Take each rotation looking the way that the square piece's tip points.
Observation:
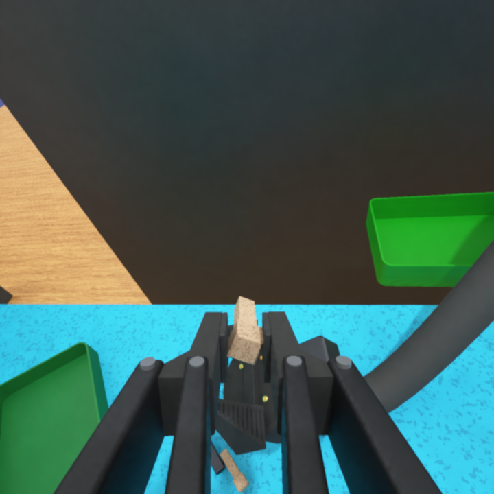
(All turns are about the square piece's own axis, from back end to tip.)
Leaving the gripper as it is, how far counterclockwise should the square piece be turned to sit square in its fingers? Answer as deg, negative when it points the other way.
22
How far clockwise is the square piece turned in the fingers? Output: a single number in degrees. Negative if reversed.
22
